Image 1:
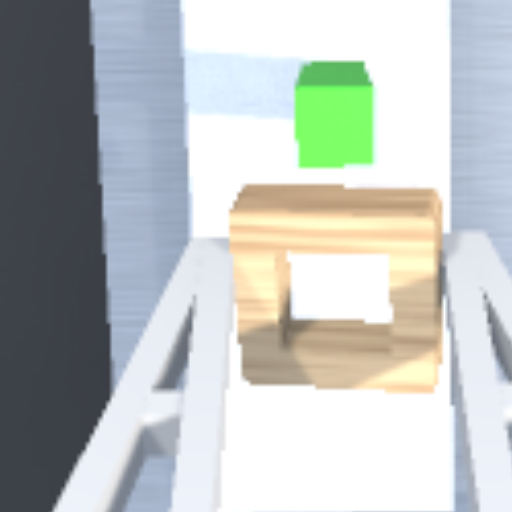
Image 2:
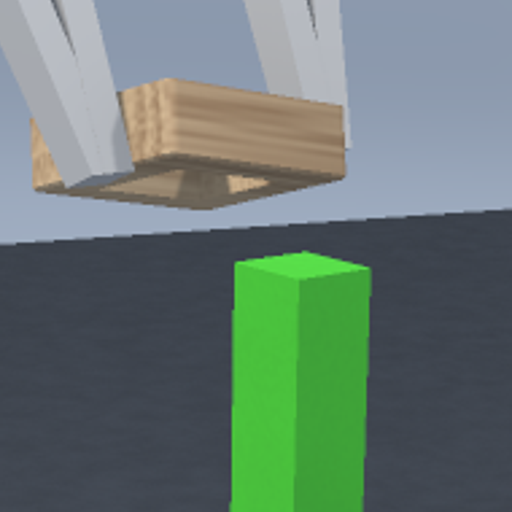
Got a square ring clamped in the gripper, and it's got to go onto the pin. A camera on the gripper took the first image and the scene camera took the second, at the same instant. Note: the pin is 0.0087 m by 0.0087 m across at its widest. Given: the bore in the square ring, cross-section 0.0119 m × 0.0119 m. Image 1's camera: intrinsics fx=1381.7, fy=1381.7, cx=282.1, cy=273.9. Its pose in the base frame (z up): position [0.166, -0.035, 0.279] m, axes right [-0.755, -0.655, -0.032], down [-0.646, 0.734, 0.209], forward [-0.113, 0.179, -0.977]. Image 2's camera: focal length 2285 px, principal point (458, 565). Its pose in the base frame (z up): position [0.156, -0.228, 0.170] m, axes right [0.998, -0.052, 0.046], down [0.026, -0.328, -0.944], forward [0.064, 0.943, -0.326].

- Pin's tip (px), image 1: (335, 127)
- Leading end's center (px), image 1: (344, 272)
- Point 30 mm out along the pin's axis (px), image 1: (336, 163)
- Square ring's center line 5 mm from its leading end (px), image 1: (336, 295)
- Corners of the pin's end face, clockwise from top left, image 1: (294, 89), (374, 86), (375, 166), (296, 168)
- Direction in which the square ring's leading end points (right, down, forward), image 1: [0.20, -0.49, 0.85]
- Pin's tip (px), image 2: (302, 265)
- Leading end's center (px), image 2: (189, 185)
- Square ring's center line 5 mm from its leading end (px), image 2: (187, 132)
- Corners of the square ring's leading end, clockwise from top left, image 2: (28, 192), (171, 155), (351, 178), (205, 211)
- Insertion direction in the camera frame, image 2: [-0.05, 0.94, 0.33]
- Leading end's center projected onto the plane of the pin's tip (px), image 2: (189, 238)
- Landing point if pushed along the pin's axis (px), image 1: (343, 263)
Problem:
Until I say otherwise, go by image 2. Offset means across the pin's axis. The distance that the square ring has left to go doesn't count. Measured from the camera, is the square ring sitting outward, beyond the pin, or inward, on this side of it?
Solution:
Outward
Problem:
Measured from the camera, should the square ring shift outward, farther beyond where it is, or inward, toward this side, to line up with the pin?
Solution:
Inward
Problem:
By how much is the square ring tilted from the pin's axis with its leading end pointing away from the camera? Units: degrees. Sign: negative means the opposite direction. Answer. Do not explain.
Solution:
-20
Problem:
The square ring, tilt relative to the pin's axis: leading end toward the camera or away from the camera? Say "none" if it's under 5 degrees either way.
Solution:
Toward
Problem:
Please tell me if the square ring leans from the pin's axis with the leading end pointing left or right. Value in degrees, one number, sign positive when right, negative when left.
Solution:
3
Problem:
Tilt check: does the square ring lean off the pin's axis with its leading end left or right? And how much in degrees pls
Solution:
Right, 3 degrees
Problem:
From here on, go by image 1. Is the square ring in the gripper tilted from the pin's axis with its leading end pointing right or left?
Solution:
Right
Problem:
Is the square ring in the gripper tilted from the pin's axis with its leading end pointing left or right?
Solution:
Right
